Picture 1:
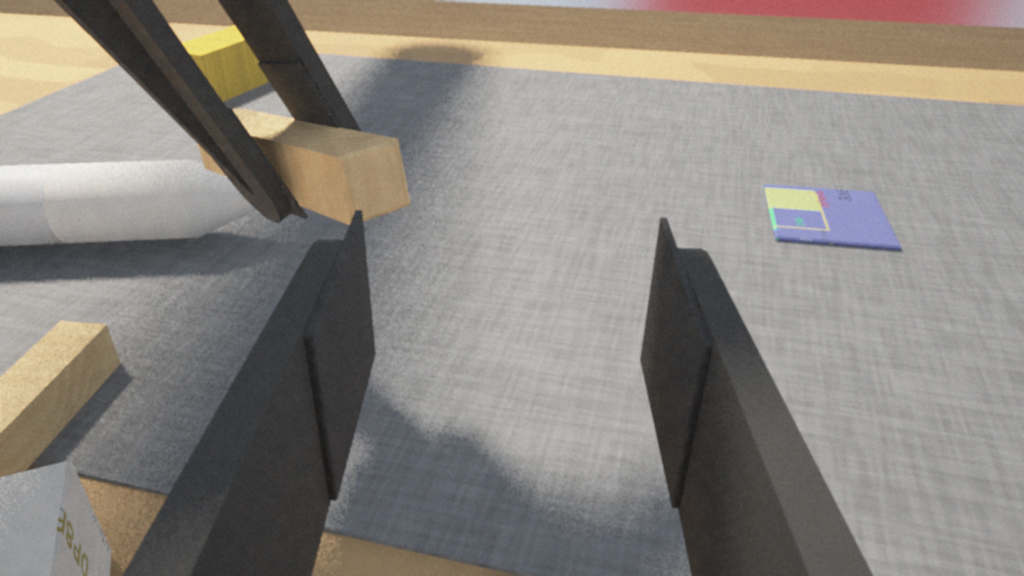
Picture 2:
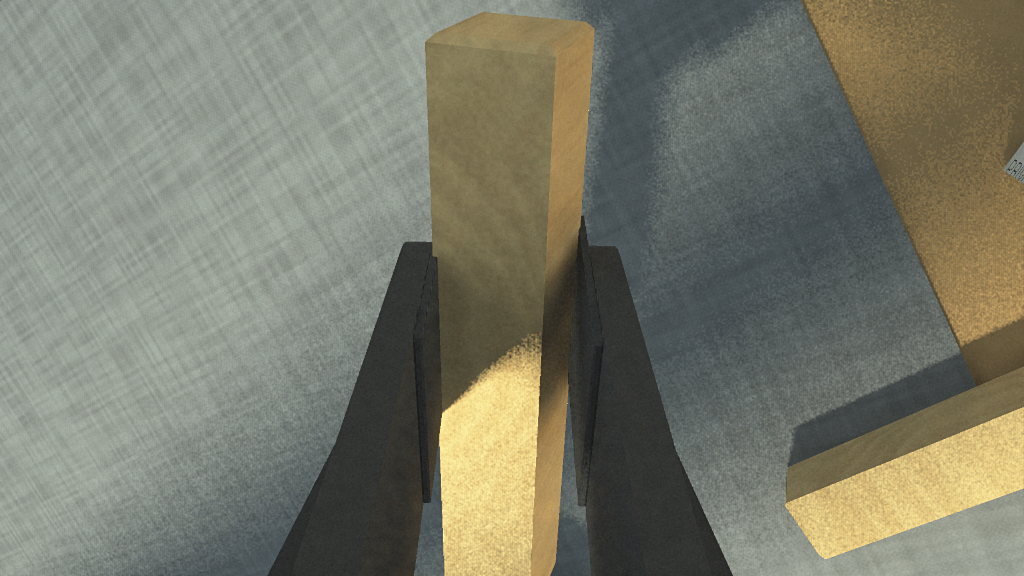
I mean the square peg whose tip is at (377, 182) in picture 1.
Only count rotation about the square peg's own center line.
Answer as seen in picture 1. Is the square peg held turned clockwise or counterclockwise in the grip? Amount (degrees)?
Clockwise, 20.3°

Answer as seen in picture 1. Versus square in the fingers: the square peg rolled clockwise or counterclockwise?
Clockwise

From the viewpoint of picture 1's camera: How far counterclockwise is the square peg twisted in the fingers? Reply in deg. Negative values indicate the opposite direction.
-20.3

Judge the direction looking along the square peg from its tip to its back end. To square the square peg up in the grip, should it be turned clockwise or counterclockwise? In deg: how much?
Counterclockwise, 20.3°

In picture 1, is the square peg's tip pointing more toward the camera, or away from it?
Toward
